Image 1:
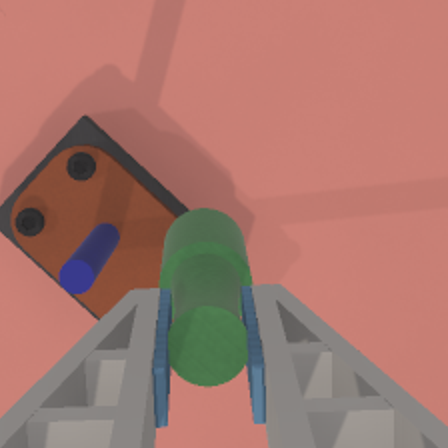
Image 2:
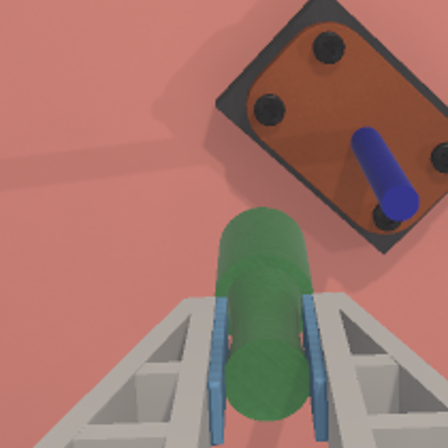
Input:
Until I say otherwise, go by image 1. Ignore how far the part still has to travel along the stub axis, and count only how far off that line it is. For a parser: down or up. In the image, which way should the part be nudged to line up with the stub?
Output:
down
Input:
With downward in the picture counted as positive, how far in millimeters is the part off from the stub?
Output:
-6.0 mm
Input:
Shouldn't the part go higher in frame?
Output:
No
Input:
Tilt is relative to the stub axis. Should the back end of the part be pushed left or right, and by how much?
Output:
Left, 3°
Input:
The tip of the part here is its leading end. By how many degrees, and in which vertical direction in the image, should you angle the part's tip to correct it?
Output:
3° down
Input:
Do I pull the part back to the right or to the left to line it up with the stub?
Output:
left
